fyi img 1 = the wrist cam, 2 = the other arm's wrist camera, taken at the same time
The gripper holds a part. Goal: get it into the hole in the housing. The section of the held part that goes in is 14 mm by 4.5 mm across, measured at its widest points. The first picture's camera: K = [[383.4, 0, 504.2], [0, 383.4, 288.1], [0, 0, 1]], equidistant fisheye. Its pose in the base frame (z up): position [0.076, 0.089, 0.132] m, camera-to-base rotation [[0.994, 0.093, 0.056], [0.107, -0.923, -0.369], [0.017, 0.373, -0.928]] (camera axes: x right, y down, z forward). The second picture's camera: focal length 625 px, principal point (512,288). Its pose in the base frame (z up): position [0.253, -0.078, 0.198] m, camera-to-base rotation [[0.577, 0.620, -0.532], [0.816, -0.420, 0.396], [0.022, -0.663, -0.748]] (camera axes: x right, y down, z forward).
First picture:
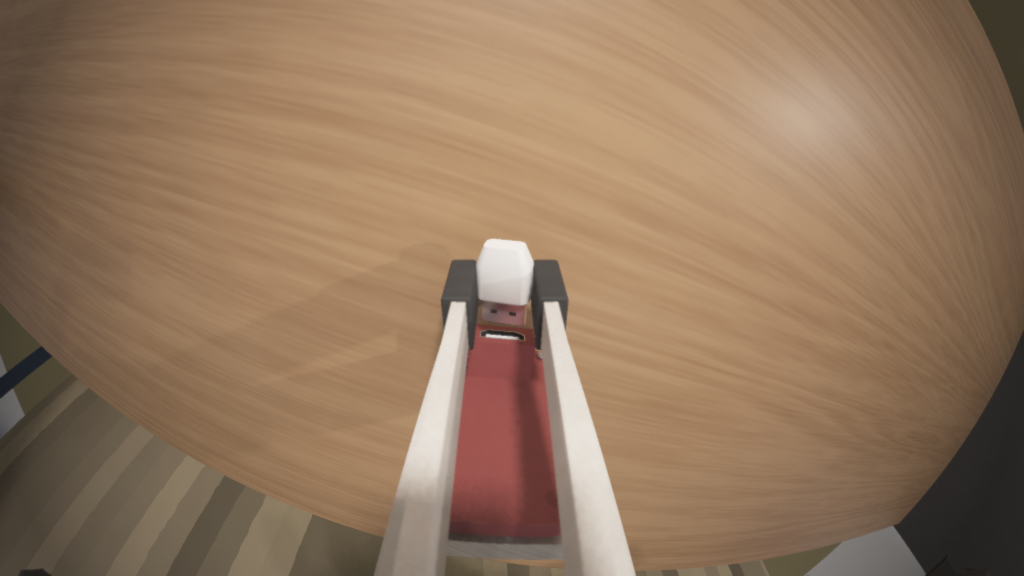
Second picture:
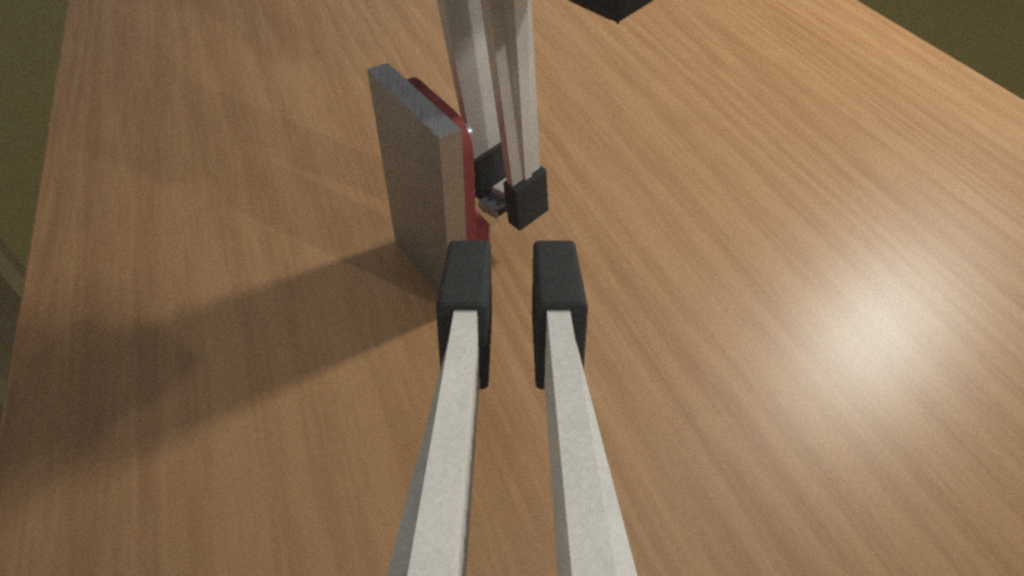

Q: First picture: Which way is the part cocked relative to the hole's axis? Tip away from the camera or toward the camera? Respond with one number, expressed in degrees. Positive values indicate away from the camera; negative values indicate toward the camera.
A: 8.2
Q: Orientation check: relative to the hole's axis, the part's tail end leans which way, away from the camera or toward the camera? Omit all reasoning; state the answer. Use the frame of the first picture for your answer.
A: toward
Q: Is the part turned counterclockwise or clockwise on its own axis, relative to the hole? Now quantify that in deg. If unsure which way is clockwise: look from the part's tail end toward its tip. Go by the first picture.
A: clockwise, 15.0 degrees
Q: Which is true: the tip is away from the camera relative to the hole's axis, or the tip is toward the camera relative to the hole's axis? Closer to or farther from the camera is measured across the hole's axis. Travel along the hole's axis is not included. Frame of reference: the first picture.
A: toward
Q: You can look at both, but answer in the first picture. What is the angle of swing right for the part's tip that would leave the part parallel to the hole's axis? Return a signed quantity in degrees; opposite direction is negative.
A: -5.7
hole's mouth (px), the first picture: (502,334)
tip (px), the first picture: (504,320)
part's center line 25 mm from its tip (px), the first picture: (504,250)
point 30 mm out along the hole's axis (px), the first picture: (512,249)
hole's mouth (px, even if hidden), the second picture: (475,219)
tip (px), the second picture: (487,211)
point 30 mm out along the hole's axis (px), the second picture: (531,194)
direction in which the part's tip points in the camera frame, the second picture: [-0.74, 0.57, -0.35]
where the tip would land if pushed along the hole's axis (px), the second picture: (475,217)
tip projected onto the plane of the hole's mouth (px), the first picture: (502,337)
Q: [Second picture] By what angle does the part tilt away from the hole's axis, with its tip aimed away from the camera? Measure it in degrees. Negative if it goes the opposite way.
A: 1.4
